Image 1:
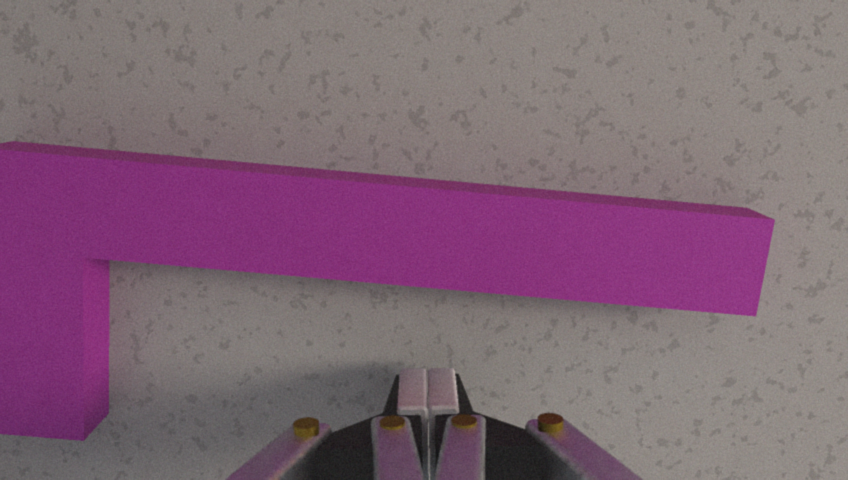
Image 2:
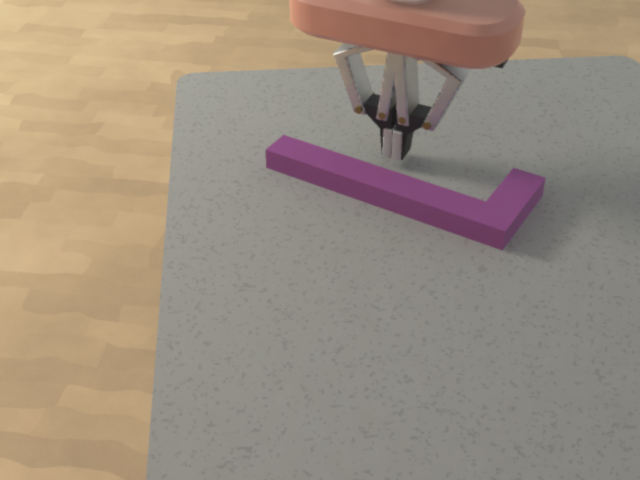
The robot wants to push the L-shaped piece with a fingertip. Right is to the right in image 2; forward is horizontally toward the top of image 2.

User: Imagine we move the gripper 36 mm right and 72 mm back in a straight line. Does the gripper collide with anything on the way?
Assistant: Yes
